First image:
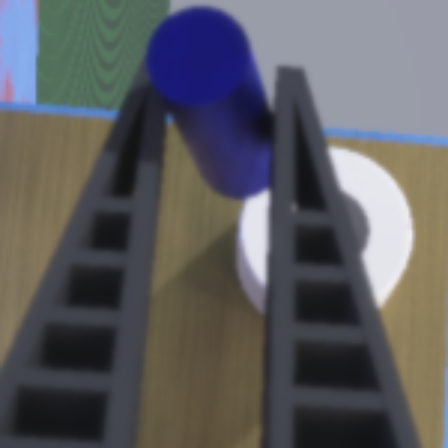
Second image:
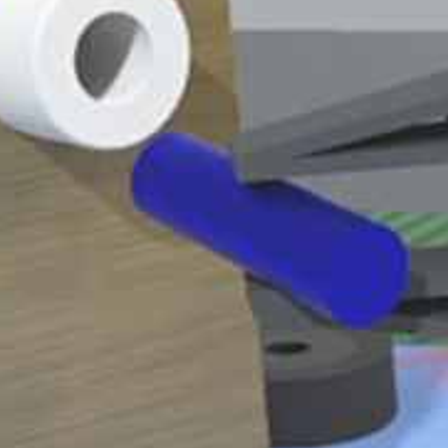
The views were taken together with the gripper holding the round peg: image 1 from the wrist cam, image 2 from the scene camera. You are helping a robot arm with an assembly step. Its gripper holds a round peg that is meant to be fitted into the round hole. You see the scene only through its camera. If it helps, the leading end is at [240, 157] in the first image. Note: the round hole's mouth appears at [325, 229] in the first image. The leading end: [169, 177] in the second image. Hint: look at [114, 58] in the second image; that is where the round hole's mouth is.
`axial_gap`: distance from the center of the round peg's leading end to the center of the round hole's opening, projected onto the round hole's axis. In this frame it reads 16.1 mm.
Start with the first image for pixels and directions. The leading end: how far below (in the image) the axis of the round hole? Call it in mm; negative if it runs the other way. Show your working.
Leading end at [240, 157], round hole at [325, 229]
Gap along the axis ≈ 16.1 mm
Pushed straight in, it lands at [237, 191]
Its miss has a component of 38.1 px toward the top of the picture
Scale that way ≈ 7.52 px/mm
Offset = 38.1 / 7.52 = 5.1 mm
Final answer: -5.1

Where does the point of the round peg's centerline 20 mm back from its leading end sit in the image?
[217, 103]

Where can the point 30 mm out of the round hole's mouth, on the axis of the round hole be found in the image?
[345, 166]

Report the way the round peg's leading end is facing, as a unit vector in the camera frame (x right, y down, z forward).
[0.16, 0.32, 0.94]

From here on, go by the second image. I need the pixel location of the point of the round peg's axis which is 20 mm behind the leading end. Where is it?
[276, 230]

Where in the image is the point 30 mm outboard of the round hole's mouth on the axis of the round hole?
[263, 81]

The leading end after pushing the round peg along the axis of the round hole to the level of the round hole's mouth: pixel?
[94, 158]
